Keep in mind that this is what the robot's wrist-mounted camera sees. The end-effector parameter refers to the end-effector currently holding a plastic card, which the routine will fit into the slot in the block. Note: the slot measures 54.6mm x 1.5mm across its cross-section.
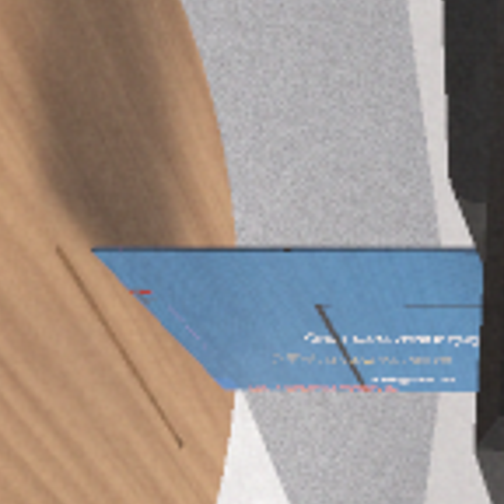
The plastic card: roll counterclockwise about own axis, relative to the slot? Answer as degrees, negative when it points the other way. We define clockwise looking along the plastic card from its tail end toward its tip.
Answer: +15
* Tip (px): (167, 329)
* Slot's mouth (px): (128, 361)
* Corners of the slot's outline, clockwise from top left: (61, 247), (182, 441), (180, 448), (57, 254)
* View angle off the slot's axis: 64 degrees
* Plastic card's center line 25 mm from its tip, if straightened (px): (312, 330)
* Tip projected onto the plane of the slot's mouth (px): (129, 328)
